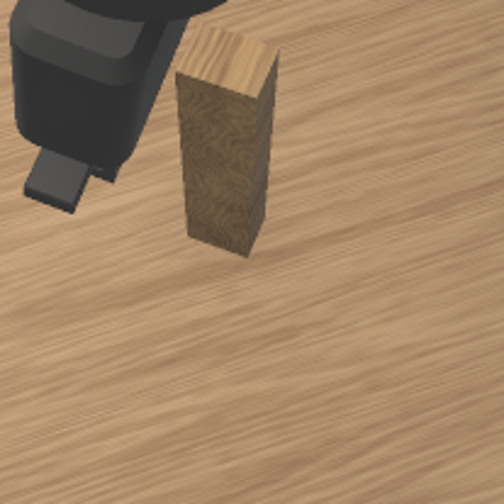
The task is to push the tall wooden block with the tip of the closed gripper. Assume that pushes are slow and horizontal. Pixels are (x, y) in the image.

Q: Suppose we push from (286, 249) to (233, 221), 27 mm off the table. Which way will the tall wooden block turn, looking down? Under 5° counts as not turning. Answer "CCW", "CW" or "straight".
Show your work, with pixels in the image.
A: In the image, it goes mostly left.
The center of mass is at (226, 156). Projected to the push's height, it's at (226, 199).
The push's line passes below the center of mass.
Pushing left, below the center of mass, turns it clockwise.
Answer: CW
